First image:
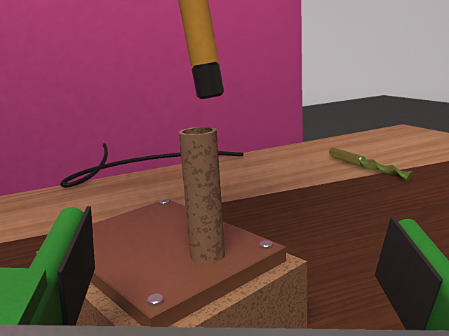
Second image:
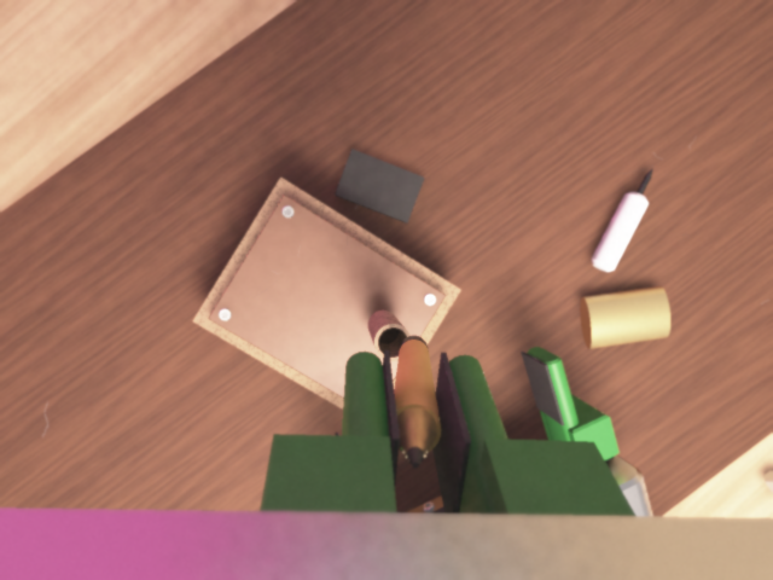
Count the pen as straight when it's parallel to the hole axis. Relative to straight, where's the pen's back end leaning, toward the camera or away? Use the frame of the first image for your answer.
It's leaning away from the camera.
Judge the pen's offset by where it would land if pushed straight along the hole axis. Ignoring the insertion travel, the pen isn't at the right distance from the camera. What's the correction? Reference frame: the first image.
Move it farther from the camera.
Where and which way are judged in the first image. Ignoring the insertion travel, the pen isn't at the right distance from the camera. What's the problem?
It's too close to the camera.
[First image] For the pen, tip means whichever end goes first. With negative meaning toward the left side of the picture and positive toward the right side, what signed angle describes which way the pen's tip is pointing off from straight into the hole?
+6°
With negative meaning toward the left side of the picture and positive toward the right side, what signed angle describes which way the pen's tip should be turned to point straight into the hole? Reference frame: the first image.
-6°
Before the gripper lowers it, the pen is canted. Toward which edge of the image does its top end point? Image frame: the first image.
Left
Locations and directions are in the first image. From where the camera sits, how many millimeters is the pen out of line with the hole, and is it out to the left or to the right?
5 mm, to the right
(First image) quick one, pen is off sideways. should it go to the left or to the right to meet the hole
to the left
